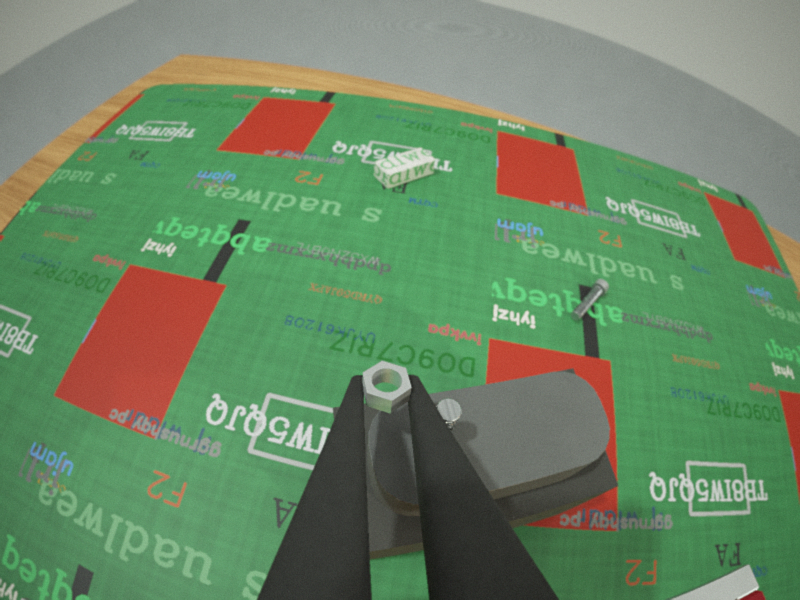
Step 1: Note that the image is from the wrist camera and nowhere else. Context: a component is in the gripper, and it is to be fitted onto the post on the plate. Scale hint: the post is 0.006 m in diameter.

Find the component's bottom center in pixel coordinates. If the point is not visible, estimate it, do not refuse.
[385, 394]
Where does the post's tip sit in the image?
[449, 409]
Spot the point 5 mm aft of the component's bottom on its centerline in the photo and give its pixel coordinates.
[386, 380]
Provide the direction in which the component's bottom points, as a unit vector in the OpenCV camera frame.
[-0.08, 0.75, 0.65]
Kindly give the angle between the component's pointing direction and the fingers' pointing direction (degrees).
84
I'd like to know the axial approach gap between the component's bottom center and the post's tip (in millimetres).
1.2
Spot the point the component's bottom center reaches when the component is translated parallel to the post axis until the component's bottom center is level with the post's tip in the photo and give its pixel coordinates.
[385, 396]
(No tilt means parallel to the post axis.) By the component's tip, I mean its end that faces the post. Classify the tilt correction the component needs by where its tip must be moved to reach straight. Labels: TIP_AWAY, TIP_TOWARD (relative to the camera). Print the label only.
TIP_AWAY
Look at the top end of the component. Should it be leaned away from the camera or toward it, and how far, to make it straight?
Toward the camera, 11 degrees
